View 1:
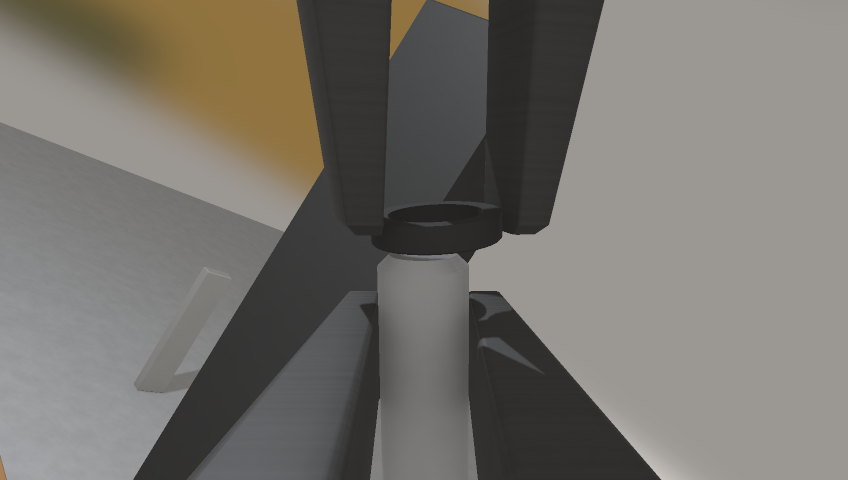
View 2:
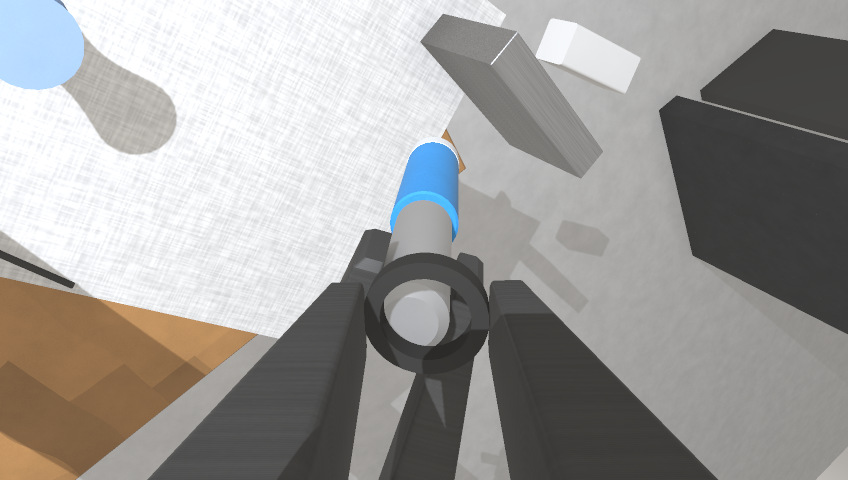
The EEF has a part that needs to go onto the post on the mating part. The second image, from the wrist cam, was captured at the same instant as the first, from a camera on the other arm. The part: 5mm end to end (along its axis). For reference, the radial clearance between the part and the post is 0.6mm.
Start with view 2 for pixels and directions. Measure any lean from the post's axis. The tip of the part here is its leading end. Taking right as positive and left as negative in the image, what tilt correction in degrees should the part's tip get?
-3°
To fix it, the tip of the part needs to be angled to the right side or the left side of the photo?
It needs to be angled to the left side.
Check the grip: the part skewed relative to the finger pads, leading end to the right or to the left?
right
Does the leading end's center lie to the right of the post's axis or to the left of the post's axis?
right
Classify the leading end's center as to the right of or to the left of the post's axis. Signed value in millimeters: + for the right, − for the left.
3.1
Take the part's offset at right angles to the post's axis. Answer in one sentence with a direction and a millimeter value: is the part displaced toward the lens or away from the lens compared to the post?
It is displaced 4.6 mm toward the lens.
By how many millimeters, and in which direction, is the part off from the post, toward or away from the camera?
4.6 mm toward the camera
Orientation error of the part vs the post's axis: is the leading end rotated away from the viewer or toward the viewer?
toward
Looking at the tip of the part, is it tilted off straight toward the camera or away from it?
Toward
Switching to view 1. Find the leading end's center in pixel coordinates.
(436, 239)
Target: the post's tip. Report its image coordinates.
(423, 253)
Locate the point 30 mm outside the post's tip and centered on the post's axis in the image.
(421, 63)
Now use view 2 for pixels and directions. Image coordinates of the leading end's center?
(427, 307)
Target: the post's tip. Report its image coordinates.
(408, 323)
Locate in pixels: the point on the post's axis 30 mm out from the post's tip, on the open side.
(393, 425)
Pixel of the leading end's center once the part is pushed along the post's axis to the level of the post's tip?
(428, 304)
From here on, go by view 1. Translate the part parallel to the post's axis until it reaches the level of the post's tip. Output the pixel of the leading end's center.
(436, 247)
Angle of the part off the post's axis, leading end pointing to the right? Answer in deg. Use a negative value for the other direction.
2
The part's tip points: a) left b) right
b
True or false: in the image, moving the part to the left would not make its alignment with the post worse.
True
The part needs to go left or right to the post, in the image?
Left
